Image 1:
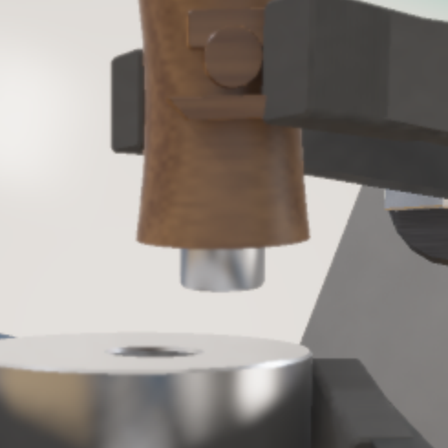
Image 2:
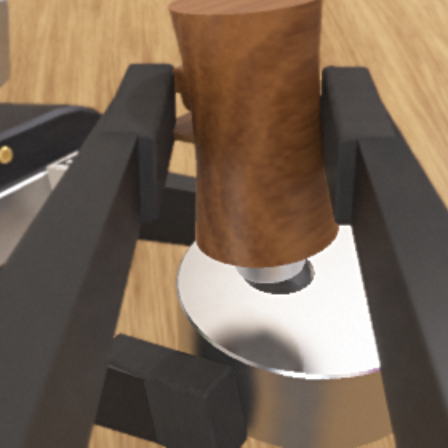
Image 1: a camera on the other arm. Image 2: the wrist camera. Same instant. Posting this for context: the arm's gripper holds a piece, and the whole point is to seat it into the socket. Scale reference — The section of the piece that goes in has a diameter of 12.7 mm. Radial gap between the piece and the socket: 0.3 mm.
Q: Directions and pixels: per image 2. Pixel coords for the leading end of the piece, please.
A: (270, 264)
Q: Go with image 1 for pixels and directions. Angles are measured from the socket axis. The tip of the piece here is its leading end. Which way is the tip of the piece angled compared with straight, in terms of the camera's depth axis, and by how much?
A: Away from the camera, 8°
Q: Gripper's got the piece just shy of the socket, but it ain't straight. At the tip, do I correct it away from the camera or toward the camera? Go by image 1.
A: Toward
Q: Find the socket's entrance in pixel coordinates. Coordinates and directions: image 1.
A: (154, 351)
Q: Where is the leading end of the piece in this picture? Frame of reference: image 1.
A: (222, 284)
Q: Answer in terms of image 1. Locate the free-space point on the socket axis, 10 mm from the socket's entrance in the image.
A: (154, 282)
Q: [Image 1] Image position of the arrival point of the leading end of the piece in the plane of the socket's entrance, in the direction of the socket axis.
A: (221, 347)
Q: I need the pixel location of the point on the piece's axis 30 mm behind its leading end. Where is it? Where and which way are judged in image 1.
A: (222, 74)
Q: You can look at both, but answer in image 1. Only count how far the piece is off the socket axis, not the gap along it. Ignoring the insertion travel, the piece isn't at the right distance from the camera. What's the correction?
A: Bring it closer to the camera.
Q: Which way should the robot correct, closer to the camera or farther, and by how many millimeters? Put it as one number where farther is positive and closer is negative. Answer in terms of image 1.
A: -5.4 mm
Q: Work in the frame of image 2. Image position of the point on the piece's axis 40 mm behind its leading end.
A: (250, 49)
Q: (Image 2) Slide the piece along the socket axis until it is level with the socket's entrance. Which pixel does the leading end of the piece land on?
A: (269, 308)
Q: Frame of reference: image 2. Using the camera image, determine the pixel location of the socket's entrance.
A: (278, 270)
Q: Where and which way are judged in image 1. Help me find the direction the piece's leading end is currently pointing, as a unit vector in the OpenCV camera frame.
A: [0.02, 0.97, 0.25]
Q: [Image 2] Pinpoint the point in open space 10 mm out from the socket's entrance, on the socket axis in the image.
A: (279, 227)
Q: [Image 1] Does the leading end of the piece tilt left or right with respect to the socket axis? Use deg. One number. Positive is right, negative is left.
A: 1
